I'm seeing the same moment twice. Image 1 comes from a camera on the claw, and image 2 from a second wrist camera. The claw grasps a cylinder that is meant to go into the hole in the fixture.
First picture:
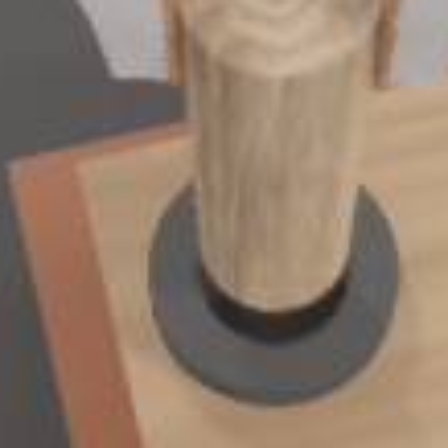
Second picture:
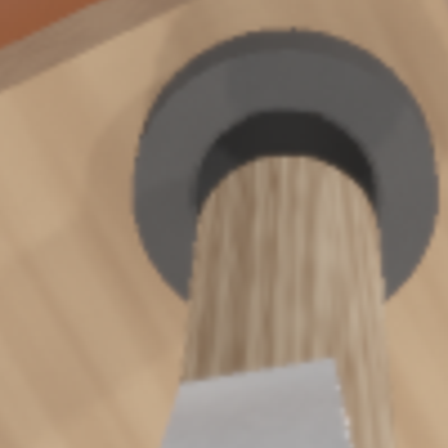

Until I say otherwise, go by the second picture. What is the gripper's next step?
It's lined up and straight, so slide it straight in.
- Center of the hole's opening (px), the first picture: [273, 270]
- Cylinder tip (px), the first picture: [274, 239]
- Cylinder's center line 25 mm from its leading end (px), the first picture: [276, 171]
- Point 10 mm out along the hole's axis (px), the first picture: [274, 247]
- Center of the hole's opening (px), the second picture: [285, 198]
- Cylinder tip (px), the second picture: [287, 240]
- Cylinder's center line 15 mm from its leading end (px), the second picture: [286, 299]
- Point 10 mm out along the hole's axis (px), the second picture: [284, 232]
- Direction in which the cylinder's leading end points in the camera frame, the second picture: [-0.01, -0.43, 0.90]
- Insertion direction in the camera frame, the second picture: [-0.01, -0.43, 0.90]
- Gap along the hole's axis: 12.4 mm
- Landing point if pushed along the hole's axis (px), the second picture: [288, 197]
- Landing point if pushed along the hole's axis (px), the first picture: [273, 268]
